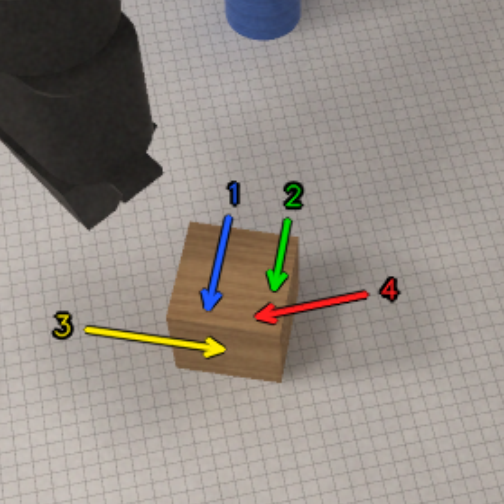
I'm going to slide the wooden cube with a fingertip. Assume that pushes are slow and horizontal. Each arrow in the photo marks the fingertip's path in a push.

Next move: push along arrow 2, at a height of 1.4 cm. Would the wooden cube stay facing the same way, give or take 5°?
No.
